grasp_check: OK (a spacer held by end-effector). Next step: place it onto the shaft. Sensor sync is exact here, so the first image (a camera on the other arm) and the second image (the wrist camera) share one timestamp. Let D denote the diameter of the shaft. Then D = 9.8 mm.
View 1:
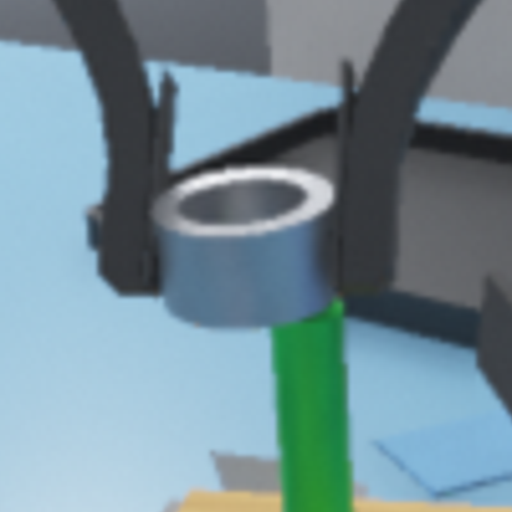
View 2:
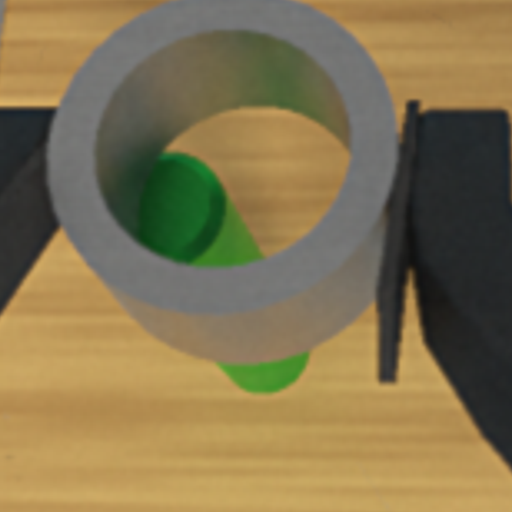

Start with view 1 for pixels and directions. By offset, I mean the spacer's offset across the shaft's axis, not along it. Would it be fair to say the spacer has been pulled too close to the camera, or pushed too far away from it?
pushed
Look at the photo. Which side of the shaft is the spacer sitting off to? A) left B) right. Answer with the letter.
A
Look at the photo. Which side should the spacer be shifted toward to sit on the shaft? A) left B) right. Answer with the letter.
B
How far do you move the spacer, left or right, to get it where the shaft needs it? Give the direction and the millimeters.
7 mm right
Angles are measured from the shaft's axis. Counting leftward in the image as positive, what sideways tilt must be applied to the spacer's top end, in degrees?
-2°
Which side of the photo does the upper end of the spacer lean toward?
The left.
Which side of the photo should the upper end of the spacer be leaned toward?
The right.
